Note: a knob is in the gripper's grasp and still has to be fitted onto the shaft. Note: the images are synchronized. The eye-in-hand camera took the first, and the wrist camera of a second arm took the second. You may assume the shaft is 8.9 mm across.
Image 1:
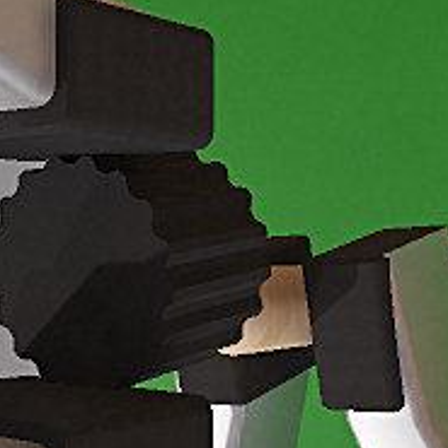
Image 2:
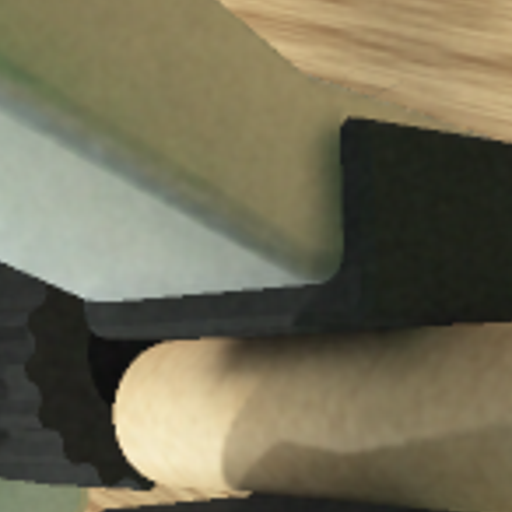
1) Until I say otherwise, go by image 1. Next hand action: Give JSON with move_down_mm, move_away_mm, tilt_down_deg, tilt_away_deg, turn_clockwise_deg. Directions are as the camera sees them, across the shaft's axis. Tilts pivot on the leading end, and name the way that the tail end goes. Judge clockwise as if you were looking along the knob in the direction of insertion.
{"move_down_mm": 5.4, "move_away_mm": 3.8, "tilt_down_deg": -7, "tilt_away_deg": 0, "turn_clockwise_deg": 0}
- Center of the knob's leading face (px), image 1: [176, 255]
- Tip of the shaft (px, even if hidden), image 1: [221, 311]
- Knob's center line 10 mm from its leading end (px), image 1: [106, 269]
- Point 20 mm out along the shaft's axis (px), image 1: [93, 321]
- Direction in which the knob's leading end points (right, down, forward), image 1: [0.62, -0.10, 0.78]
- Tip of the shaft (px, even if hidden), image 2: [166, 413]
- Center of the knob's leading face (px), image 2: [144, 355]
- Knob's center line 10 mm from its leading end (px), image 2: [66, 358]
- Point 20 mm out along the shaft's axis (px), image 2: [29, 410]
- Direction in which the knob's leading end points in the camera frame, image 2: [0.71, -0.01, -0.70]
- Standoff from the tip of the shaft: 12.8 mm
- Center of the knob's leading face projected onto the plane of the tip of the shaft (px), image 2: [239, 351]
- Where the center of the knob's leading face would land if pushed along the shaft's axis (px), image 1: [251, 255]
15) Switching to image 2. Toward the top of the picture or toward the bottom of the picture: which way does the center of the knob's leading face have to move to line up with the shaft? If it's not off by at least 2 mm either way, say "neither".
Down
